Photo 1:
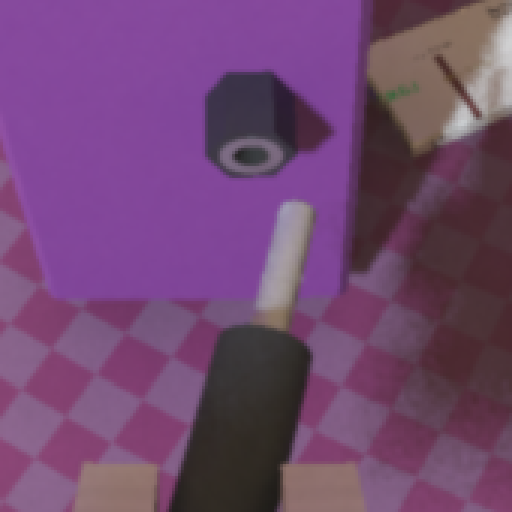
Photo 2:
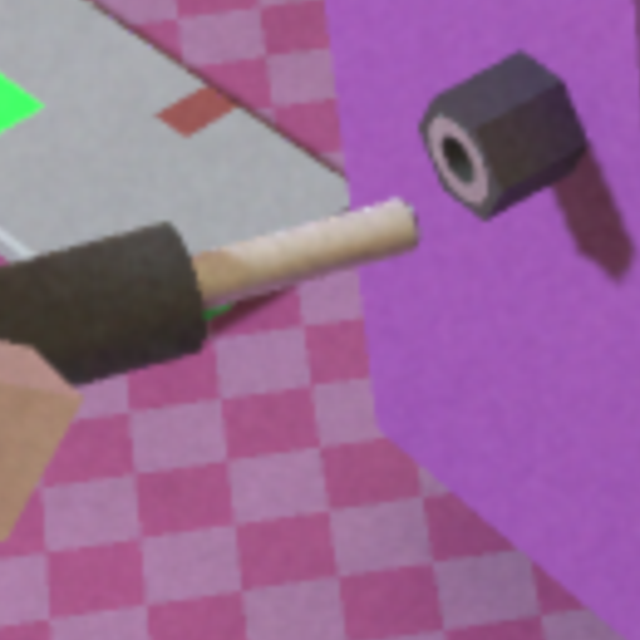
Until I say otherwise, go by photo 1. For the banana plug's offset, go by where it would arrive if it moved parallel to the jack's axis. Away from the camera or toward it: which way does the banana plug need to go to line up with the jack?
away

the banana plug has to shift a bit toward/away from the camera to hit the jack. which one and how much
away, 1.4 mm

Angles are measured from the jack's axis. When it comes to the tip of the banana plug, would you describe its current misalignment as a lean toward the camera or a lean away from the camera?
Away

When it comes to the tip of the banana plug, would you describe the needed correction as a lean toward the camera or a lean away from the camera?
Toward

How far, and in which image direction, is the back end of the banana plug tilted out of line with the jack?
12.9° to the left

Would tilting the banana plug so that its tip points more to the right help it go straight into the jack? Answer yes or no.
no

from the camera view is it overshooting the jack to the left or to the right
to the right

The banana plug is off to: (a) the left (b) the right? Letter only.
b
